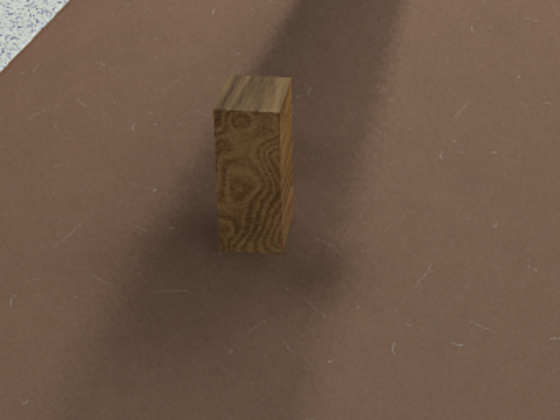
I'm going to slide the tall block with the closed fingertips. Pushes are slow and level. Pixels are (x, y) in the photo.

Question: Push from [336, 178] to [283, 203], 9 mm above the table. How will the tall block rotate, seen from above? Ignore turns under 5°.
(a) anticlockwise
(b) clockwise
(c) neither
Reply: c
